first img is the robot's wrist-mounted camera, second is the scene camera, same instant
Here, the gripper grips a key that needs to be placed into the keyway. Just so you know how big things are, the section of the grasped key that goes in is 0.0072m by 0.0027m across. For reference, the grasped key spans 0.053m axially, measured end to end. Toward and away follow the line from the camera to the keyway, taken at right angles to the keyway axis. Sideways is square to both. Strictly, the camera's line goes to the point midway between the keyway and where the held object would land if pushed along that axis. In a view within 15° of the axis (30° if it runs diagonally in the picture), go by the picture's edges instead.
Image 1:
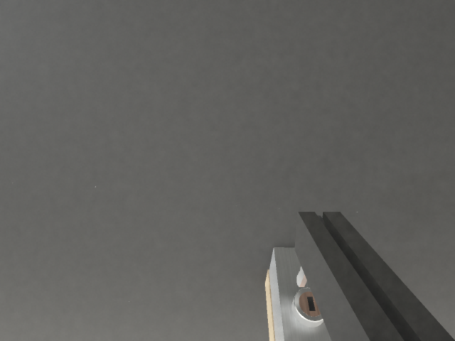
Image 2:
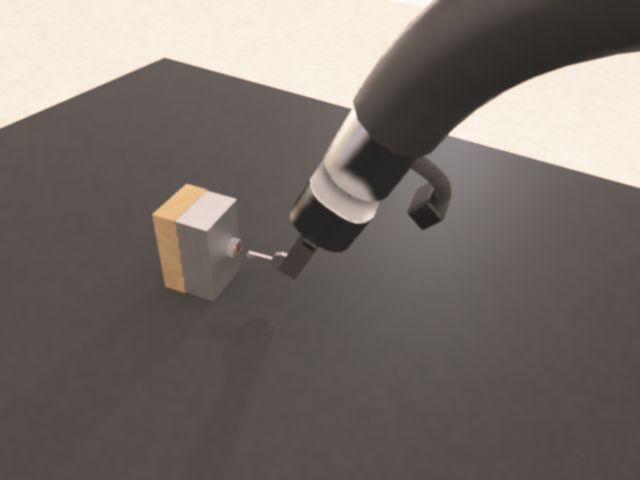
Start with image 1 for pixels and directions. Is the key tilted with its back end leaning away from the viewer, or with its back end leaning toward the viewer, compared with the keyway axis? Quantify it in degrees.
2° toward
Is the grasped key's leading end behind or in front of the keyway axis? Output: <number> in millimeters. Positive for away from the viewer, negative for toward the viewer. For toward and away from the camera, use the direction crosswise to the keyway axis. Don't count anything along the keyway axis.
4.7
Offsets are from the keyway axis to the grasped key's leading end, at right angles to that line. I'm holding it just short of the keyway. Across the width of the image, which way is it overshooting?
To the left.
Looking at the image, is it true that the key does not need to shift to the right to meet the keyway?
No
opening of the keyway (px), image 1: [311, 303]
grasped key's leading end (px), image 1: [299, 282]
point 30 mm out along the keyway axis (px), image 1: [323, 276]
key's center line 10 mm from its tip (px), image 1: [302, 274]
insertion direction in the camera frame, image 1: [0.00, 0.75, 0.66]
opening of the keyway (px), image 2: [238, 249]
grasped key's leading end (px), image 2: [246, 254]
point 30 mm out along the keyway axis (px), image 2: [266, 257]
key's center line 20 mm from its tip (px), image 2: [265, 259]
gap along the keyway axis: 5.5 mm
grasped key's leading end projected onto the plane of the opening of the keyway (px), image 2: [241, 252]
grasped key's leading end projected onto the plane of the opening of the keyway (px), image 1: [297, 287]
